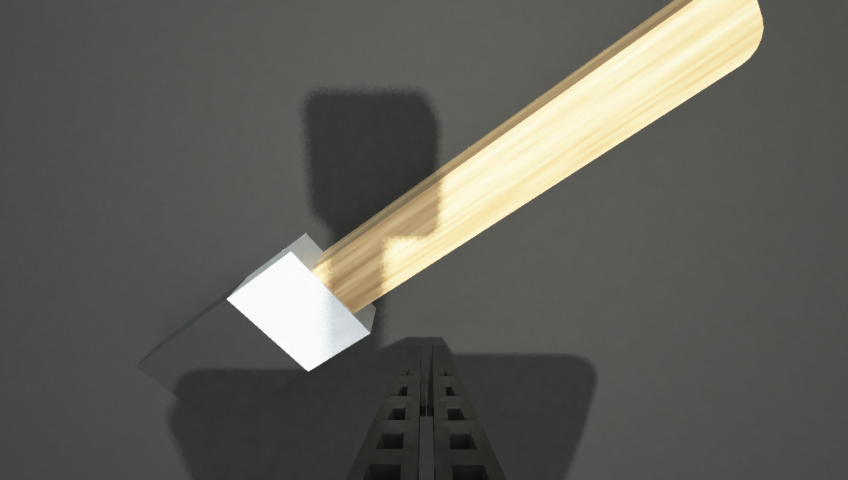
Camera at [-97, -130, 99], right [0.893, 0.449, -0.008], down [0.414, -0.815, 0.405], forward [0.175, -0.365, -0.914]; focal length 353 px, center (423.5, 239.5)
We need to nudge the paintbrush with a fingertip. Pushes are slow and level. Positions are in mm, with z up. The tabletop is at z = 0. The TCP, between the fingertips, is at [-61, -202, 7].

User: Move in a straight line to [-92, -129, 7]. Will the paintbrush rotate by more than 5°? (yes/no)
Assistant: yes

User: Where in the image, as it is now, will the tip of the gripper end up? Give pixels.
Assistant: [450, 89]
